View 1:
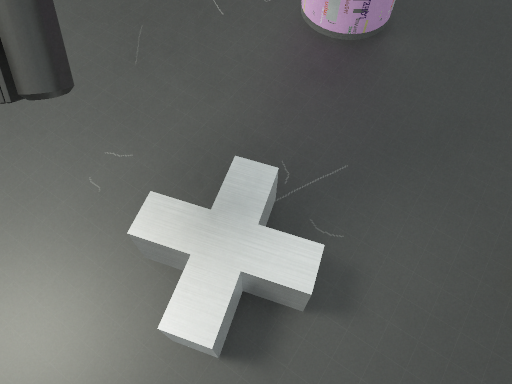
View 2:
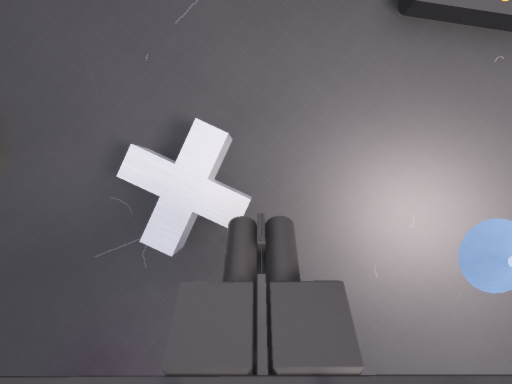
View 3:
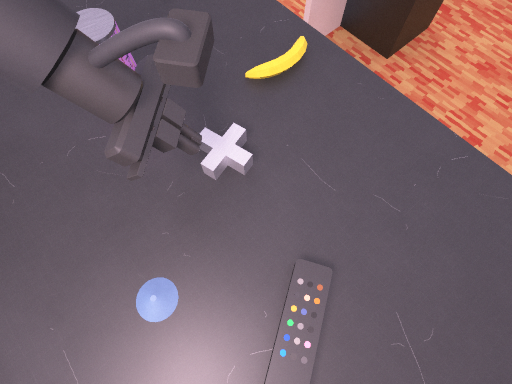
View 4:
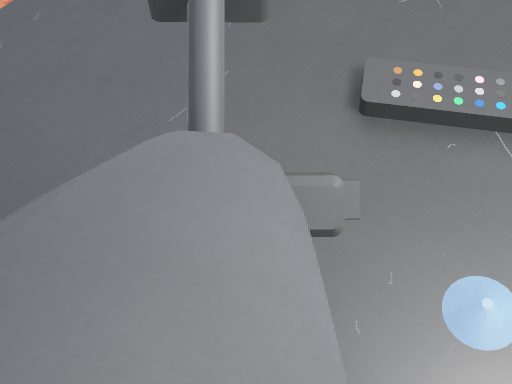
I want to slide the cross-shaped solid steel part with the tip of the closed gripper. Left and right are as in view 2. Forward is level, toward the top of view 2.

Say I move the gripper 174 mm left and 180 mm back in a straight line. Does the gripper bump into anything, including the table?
Yes.
